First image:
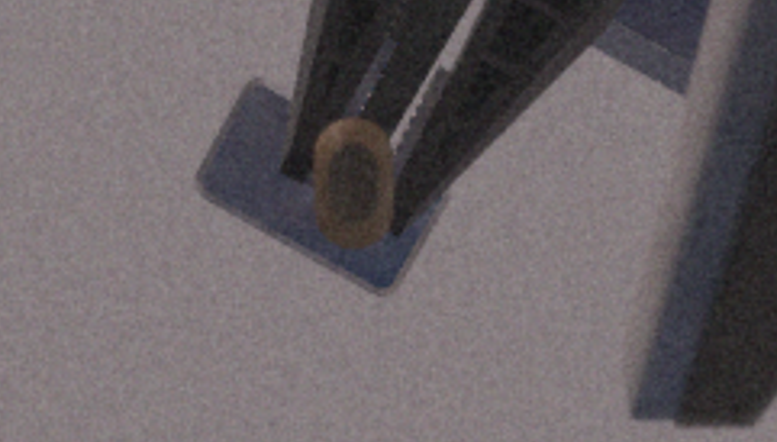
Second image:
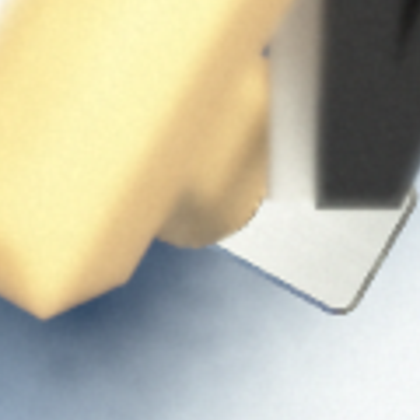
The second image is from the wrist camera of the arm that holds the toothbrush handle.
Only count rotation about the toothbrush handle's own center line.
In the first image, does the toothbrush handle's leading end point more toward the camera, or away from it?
Toward
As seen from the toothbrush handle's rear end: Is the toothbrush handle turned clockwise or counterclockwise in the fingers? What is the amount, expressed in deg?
Clockwise, 29.7 deg
